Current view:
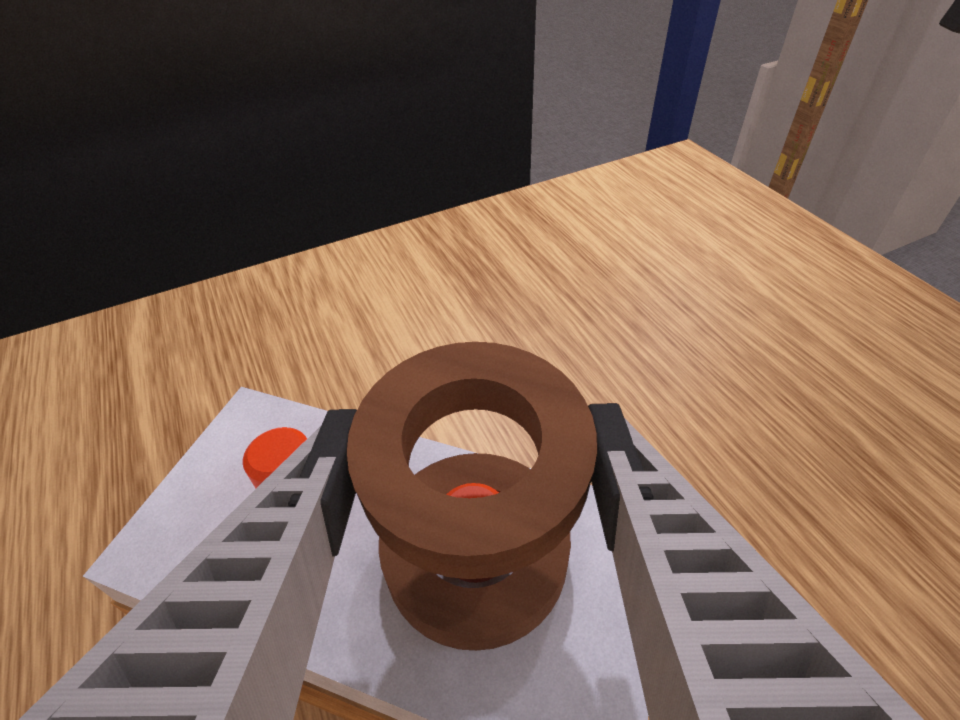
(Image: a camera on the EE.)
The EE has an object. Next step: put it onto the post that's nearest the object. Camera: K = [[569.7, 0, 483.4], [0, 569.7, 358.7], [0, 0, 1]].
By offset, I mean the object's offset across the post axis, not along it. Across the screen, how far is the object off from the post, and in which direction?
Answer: 1 mm to the right
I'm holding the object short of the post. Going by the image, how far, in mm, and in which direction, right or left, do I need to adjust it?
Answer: 1 mm, left
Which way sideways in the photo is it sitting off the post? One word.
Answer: right
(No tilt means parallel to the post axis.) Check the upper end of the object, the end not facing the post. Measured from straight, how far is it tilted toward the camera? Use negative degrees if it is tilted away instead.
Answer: 3°
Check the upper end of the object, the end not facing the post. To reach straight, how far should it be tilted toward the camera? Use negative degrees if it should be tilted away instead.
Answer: -3°
